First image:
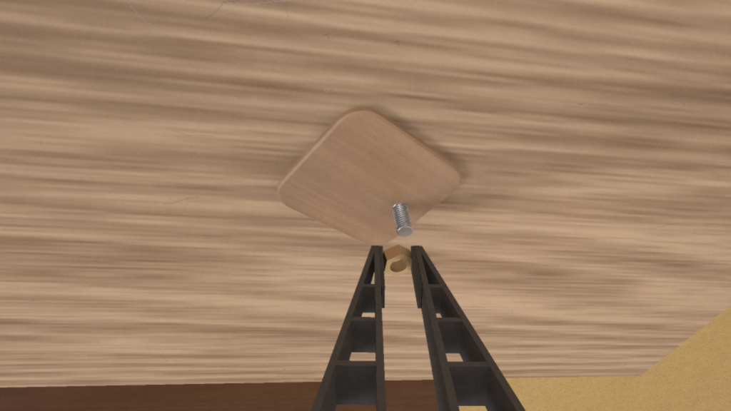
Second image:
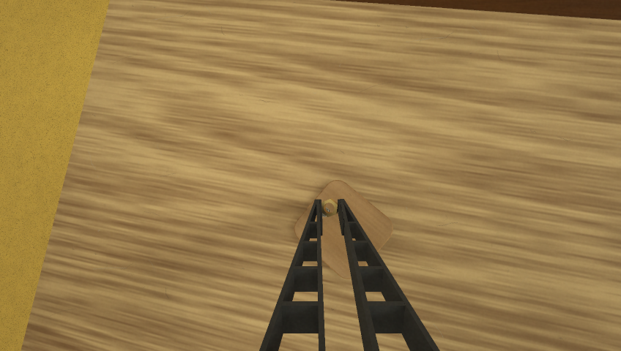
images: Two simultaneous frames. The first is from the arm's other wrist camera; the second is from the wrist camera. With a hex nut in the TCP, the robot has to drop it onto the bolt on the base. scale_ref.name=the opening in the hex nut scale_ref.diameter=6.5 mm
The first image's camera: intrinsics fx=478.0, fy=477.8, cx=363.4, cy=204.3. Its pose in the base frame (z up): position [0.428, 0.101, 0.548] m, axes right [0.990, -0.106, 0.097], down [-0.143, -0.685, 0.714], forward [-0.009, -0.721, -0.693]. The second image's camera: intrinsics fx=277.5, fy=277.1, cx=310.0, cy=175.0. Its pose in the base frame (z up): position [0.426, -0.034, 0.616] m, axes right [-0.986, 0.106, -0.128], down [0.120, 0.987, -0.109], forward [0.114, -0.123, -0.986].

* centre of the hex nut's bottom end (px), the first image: (395, 255)
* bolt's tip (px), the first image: (404, 232)
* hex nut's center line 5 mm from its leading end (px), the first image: (398, 265)
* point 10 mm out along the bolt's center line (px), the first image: (409, 253)
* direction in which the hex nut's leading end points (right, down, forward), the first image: [-0.22, -0.61, 0.76]
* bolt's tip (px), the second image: (324, 212)
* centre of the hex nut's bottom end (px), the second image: (330, 207)
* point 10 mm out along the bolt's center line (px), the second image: (322, 212)
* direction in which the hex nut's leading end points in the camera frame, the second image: [0.25, -0.01, 0.97]
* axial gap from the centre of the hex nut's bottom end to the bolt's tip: 7.6 mm
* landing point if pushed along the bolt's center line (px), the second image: (331, 207)
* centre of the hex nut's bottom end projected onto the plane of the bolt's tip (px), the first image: (392, 239)
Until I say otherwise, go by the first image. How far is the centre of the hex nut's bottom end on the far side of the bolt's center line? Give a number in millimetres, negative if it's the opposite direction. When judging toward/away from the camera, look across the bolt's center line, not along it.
2.6
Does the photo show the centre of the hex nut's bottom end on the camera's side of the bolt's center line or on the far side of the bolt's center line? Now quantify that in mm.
far side, 2.6 mm
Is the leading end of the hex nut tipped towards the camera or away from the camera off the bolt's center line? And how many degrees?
away, 6°
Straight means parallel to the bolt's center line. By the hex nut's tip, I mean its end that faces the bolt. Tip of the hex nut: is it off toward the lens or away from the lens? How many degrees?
Away from the lens, 6°
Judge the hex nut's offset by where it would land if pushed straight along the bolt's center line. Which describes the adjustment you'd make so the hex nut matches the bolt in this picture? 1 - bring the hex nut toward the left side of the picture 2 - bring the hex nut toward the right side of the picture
2
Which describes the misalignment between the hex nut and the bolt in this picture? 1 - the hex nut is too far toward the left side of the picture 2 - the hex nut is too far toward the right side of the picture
1
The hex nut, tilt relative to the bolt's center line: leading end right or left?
left
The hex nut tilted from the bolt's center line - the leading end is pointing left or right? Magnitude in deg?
left, 8°
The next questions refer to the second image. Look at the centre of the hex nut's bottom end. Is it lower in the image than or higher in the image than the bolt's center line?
higher
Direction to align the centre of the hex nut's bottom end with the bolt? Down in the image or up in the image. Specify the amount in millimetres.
down, 3.4 mm
